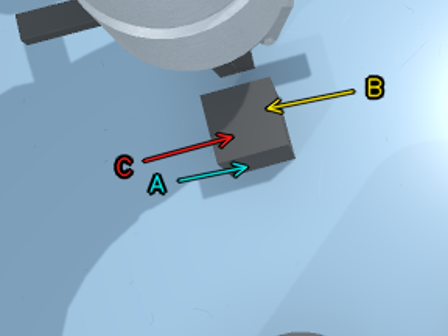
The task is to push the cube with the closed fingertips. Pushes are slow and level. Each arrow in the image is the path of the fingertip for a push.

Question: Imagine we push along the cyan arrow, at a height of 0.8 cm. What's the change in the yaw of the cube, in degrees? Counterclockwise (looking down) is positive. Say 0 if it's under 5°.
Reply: 35

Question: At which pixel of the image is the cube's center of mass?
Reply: [249, 128]

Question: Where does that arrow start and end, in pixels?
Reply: From [179, 180] to [246, 167]
